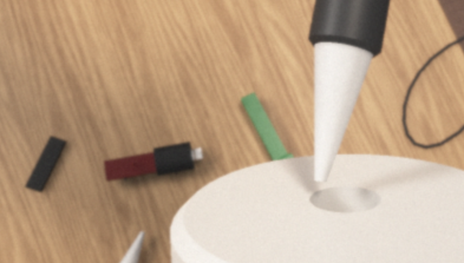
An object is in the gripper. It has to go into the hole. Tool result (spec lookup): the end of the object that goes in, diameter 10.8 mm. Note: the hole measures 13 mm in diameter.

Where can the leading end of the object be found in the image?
[320, 181]
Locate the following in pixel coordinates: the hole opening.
[345, 198]
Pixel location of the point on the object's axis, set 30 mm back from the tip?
[349, 19]
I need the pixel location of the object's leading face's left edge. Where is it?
[314, 180]
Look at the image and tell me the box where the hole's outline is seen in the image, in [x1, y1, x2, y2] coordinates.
[309, 186, 381, 212]
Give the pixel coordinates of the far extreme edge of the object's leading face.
[320, 181]
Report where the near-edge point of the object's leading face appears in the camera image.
[320, 181]
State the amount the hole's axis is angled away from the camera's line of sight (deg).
69.0°
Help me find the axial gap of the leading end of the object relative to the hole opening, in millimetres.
3.3 mm
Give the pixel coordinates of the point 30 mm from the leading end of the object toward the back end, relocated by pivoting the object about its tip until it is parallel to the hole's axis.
[321, 10]
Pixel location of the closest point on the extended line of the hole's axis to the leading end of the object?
[345, 181]
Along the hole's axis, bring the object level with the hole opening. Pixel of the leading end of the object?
[320, 198]
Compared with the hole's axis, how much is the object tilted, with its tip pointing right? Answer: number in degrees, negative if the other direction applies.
-9.6
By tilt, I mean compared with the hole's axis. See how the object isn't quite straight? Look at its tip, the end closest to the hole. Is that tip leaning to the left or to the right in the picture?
Left
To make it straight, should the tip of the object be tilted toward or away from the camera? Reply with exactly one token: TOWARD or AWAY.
AWAY
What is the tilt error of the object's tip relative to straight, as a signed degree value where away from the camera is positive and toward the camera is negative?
-17.5°
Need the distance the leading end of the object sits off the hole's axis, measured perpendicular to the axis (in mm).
4.5 mm
